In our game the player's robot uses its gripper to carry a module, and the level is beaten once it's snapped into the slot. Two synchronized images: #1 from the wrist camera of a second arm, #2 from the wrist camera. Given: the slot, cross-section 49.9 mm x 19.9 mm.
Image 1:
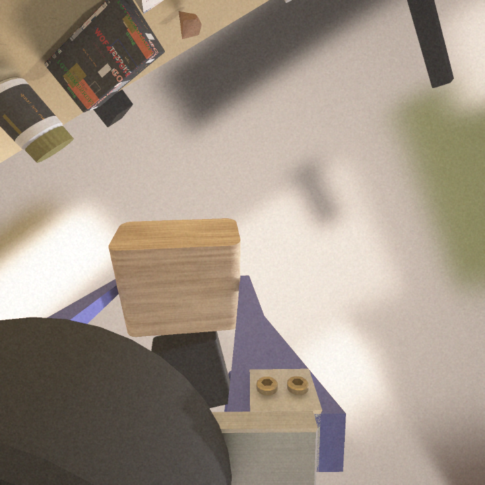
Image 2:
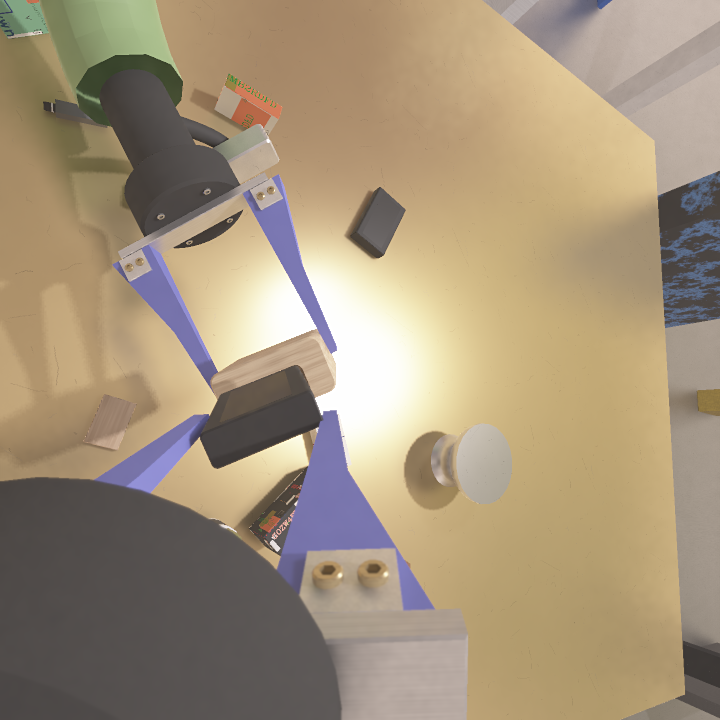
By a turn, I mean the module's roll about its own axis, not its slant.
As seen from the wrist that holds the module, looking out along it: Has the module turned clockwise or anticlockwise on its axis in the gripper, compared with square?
Anticlockwise

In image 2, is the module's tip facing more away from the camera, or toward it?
Away

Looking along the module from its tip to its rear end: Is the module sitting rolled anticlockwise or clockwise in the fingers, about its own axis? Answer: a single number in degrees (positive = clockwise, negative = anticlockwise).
18
